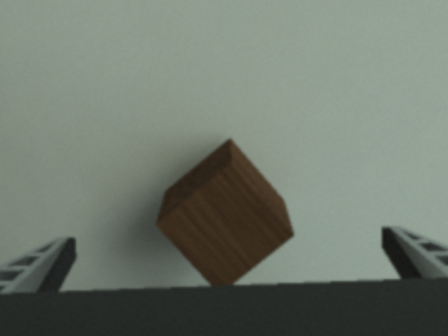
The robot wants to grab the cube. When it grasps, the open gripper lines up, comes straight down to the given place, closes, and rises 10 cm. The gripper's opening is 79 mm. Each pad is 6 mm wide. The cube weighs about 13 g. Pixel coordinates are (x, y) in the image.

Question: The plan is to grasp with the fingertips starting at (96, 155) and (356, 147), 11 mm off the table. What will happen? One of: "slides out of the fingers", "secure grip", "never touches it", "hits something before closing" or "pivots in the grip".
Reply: slides out of the fingers
